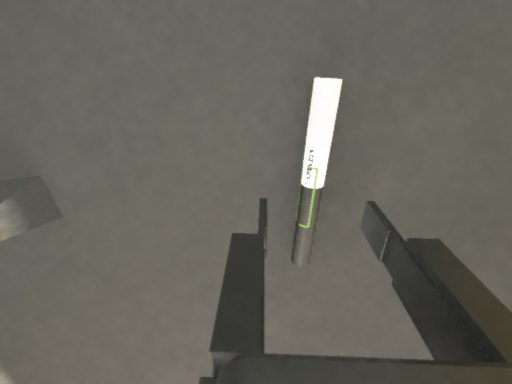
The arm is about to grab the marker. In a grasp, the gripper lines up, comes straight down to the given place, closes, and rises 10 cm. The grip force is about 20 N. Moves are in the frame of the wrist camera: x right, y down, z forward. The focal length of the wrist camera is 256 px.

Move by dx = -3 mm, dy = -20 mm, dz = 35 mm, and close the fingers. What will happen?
It's held firmly, and lifts cleanly.

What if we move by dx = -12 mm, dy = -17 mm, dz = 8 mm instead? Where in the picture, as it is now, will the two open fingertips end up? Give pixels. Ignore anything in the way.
[246, 183] and [337, 185]

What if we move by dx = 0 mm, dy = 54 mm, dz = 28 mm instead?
[265, 286] and [346, 288]

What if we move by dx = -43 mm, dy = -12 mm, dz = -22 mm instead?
[182, 192] and [294, 194]

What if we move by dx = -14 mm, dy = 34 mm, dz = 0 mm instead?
[243, 269] and [339, 272]

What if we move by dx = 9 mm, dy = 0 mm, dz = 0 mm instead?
[282, 212] and [379, 214]
